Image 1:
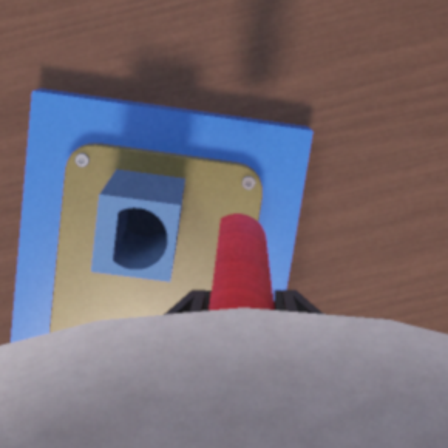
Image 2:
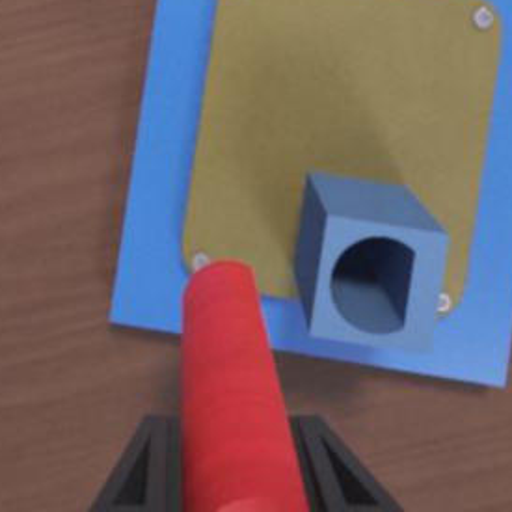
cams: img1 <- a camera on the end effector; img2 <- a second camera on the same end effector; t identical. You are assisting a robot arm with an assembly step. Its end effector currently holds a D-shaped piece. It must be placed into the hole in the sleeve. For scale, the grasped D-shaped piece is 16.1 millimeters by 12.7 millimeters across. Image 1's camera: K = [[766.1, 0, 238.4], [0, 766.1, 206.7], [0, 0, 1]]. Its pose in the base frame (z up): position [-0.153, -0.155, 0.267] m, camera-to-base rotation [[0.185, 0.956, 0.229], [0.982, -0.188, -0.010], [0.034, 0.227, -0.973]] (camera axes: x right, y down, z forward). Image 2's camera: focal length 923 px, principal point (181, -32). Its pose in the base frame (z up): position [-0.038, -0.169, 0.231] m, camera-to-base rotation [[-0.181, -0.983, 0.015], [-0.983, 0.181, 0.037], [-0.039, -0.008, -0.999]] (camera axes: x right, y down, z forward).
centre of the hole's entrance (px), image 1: (135, 238)
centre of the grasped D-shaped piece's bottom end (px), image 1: (237, 241)
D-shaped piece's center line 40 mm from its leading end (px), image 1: (236, 289)
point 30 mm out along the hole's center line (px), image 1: (123, 271)
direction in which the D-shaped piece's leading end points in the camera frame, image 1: [0.01, -0.22, 0.98]
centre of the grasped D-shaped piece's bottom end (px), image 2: (226, 304)
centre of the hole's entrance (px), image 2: (379, 285)
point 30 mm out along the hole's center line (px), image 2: (413, 350)
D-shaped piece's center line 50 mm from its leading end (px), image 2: (245, 450)
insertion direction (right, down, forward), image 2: [0.04, 0.01, 1.00]
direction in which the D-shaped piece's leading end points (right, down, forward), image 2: [0.00, 0.00, 1.00]
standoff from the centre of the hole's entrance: 8.3 mm
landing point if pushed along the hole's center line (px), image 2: (225, 289)
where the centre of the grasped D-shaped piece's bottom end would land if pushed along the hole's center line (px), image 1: (236, 233)
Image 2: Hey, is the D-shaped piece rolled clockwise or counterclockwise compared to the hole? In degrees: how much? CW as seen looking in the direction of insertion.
counterclockwise, 9°
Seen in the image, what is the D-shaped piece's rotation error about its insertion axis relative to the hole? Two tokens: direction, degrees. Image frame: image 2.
anticlockwise 9
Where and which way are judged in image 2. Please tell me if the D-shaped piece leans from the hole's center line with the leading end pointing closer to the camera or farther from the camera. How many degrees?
closer, 1°
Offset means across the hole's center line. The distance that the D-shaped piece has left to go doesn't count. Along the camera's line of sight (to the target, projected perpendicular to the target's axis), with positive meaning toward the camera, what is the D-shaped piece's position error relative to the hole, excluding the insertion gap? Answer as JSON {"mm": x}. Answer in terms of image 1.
{"mm": 5.1}
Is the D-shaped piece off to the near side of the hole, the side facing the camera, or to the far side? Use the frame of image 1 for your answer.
near
